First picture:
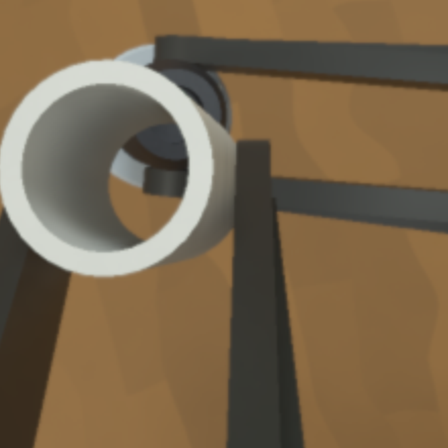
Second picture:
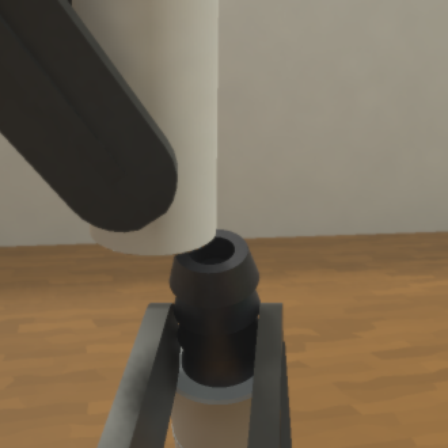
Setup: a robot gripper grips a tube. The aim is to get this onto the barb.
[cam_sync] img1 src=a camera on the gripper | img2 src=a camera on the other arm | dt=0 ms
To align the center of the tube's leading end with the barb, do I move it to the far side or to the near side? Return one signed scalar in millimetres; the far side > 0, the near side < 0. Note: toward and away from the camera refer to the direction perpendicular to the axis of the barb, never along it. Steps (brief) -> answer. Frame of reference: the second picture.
Leading end at (153, 231), barb at (211, 250)
Gap along the axis ≈ 3.7 mm
Pushed straight on, it lands at (156, 248)
Its miss has a component of 7.7 px to the far side
Scale that way ≈ 3.43 px/mm
Offset = 7.7 / 3.43 = 2.2 mm
=> -2.2
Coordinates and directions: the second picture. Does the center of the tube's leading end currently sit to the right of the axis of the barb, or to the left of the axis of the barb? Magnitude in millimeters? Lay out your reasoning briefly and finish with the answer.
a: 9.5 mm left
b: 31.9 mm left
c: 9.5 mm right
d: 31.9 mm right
Leading end at (153, 231), barb at (211, 250)
Gap along the axis ≈ 3.7 mm
Pushed straight on, it lands at (156, 248)
Its miss has a component of 54.5 px left
Scale that way ≈ 5.76 px/mm
Offset = 54.5 / 5.76 = 9.5 mm
=> a
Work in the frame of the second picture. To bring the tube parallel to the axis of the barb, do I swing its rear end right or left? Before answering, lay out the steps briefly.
Leading end at (153, 231)
30 mm back along its center line: (147, 48)
If it were straight, that would be at (126, 62)
The difference has a component of 21.5 px right
At about 6.81 px/mm, that's 21.5 / 6.81 = 3.2 mm
Its rear end leans asin(3.2 / 30) = 6° that way, so its leading end points left
=> Left
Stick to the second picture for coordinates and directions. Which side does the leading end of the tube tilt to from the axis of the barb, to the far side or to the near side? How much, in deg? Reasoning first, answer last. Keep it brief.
If it were straight, the tube would be seen about 55° from end-on
It's seen about 68° from end-on
Its rear end leans 68 - 55 = 13° to the far side, so its leading end points to the near side
=> Near side, 13°
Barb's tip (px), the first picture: (175, 114)
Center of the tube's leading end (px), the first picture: (169, 184)
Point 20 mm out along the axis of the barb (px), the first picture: (191, 111)
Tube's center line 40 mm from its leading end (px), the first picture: (112, 169)
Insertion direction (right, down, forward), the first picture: [-0.19, -0.01, 0.98]
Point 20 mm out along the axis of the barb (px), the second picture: (201, 148)
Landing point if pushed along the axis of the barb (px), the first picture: (167, 183)
